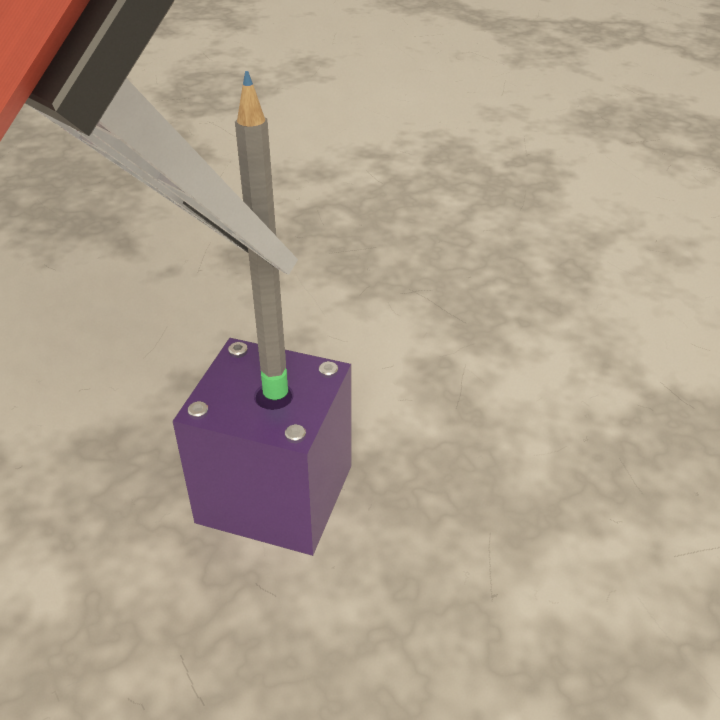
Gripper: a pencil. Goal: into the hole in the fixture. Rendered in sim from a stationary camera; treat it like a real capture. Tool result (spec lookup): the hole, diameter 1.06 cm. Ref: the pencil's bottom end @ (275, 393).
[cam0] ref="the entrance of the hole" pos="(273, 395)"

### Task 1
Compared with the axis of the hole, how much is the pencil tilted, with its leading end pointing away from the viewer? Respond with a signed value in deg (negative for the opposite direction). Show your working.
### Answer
If it were straight, the pencil would be seen about 46° from end-on
It's seen about 46° from end-on
Its top leans 46 - 46 = 0°
Answer: 0
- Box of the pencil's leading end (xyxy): [266, 386, 284, 399]
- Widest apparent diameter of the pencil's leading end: 18 px
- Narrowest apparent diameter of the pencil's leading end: 12 px
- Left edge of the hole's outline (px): (255, 397)
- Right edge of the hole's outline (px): (291, 393)
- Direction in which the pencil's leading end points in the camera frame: [-0.01, 0.75, 0.66]
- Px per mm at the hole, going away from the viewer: 2.4
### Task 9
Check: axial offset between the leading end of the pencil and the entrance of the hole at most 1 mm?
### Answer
Yes
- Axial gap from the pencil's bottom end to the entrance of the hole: 0.2 mm
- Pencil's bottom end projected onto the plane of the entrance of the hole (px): (275, 393)
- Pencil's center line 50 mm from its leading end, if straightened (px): (262, 250)
